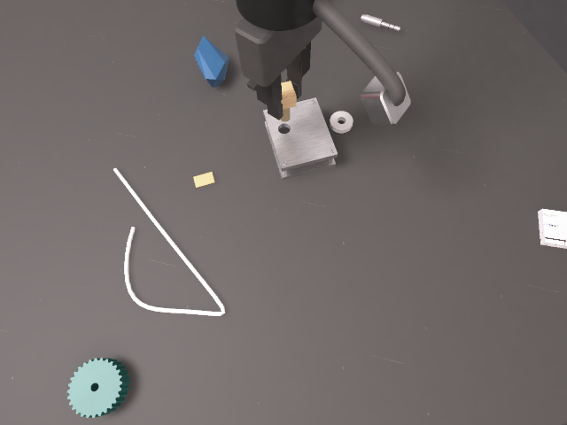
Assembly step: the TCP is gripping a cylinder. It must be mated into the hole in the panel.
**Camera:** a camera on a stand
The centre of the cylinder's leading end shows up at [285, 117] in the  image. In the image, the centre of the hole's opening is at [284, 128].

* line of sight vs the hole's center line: 35°
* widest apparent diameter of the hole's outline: 12 px
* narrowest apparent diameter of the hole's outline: 10 px
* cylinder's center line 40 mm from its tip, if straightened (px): [284, 95]
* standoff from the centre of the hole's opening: 21 mm
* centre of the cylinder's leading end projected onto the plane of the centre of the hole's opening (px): [285, 127]
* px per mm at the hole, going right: 0.8
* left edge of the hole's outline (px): [278, 128]
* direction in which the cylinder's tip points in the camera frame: [0.02, 0.37, 0.93]
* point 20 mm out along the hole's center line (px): [283, 118]
